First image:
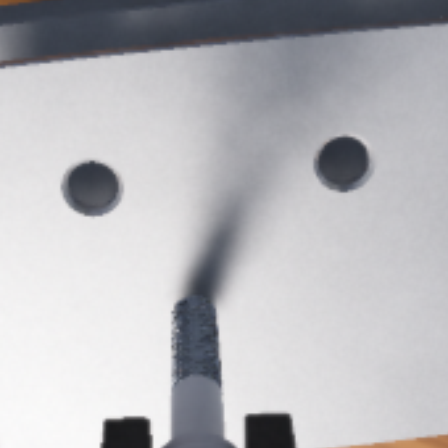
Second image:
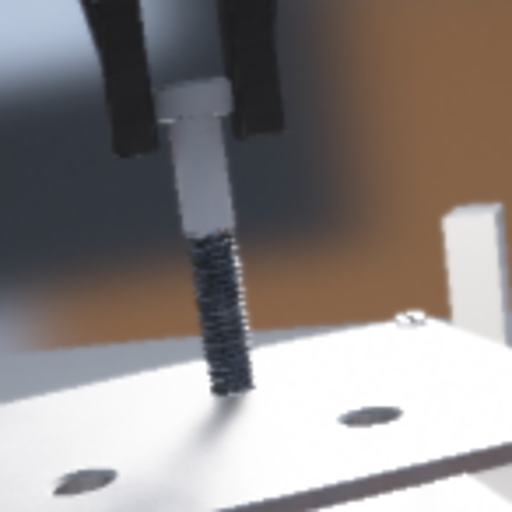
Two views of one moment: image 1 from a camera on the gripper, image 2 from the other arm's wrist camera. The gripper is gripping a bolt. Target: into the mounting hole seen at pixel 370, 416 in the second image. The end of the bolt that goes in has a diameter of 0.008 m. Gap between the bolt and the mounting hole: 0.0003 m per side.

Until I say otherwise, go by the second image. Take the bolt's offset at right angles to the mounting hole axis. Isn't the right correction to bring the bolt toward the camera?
Yes
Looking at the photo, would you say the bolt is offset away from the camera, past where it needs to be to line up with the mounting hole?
Yes
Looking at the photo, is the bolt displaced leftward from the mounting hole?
Yes
